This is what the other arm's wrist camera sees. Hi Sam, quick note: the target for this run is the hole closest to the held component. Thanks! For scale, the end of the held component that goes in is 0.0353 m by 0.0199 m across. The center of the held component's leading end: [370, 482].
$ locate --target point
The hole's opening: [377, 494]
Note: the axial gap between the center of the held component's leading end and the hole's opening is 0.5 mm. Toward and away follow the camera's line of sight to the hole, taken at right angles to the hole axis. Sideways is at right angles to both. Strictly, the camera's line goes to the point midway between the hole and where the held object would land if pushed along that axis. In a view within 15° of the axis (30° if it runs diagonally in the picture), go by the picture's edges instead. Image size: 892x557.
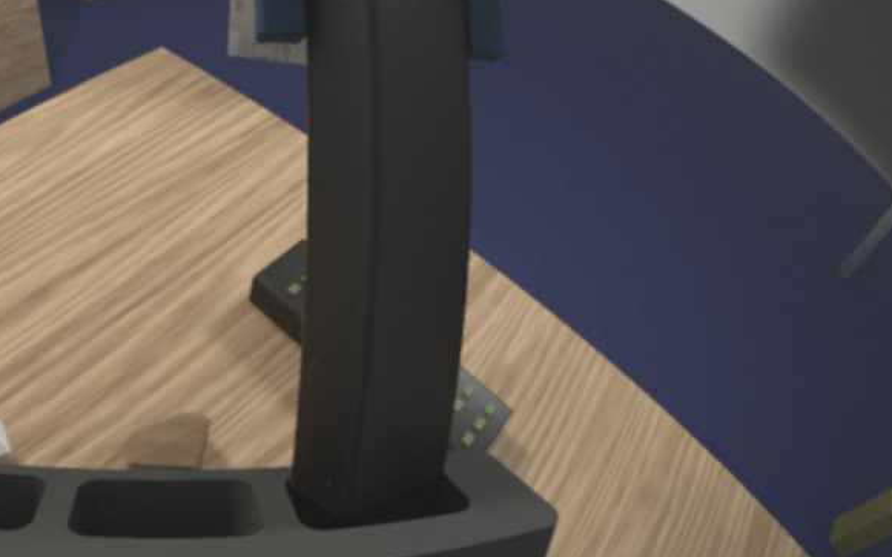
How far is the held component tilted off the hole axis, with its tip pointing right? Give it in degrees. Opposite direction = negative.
0
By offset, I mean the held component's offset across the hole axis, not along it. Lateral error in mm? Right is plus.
-2.2 mm
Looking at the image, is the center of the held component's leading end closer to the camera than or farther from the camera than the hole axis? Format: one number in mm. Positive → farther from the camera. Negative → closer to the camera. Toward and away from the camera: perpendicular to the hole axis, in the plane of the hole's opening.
4.8
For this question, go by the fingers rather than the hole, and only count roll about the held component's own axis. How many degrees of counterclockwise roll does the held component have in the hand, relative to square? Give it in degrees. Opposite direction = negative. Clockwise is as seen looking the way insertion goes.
28
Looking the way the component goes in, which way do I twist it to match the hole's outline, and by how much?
Clockwise, 28°
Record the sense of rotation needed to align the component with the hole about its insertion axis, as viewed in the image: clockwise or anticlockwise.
clockwise
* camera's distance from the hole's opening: 13.3 cm
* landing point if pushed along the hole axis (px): [369, 483]
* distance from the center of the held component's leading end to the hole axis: 5.3 mm
